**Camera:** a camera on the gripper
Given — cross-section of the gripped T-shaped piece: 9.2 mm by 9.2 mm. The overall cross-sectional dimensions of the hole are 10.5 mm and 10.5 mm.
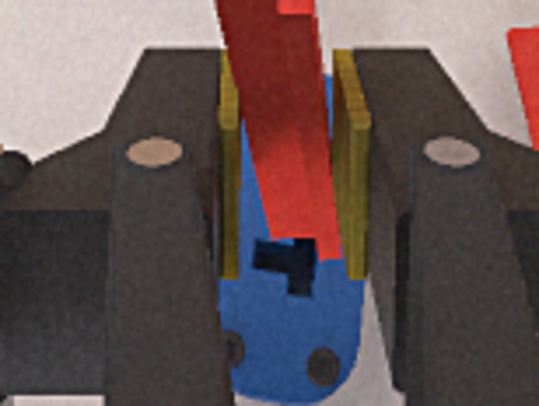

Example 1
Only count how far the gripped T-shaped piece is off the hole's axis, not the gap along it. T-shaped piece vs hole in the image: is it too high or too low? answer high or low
low

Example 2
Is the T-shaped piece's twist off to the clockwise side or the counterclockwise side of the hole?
counterclockwise

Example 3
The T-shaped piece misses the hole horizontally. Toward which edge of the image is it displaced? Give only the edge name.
right

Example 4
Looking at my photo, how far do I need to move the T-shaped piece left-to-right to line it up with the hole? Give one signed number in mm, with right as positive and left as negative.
-2.0 mm

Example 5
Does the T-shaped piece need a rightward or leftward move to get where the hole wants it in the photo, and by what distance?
Leftward, 2.0 mm

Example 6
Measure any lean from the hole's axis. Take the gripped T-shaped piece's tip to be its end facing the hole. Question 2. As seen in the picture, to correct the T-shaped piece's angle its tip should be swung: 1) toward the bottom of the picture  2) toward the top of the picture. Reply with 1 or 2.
2

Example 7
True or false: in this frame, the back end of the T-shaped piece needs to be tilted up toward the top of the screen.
False

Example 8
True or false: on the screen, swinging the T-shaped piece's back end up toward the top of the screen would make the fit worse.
True

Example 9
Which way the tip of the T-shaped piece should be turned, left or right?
It should be turned to the left.
